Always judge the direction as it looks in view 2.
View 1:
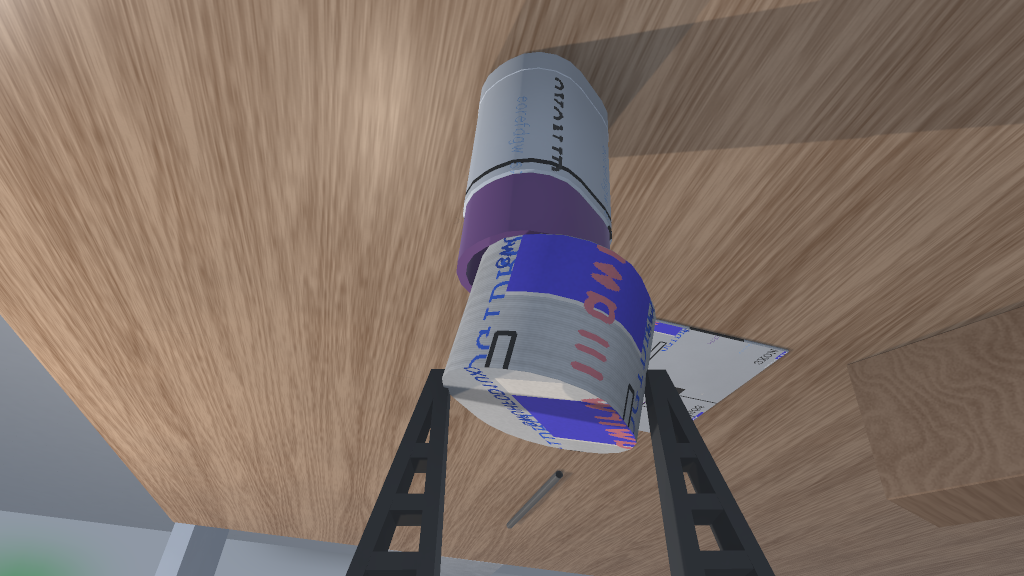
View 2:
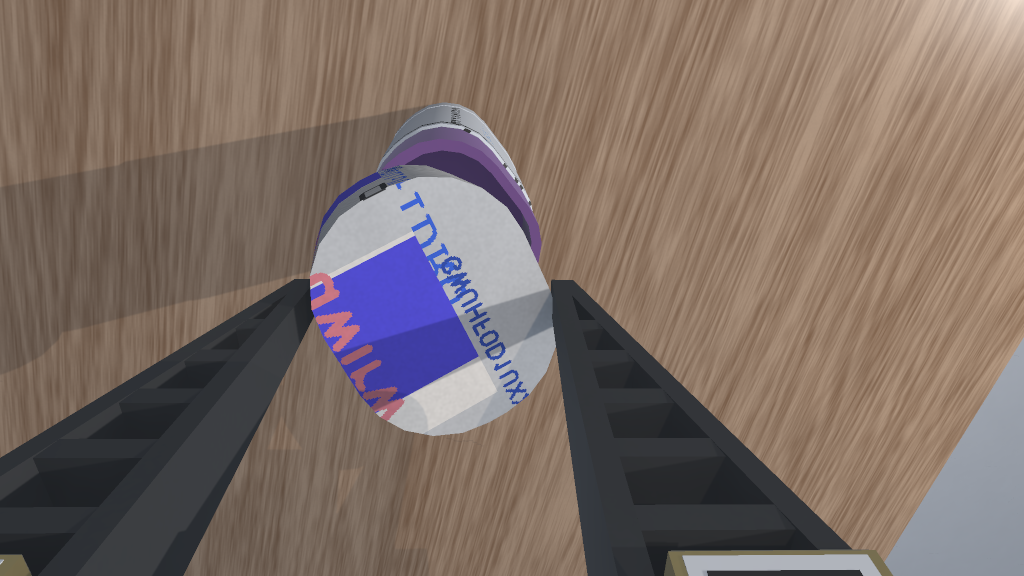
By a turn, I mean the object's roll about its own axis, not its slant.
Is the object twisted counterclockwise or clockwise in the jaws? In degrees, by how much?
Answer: 25° counterclockwise
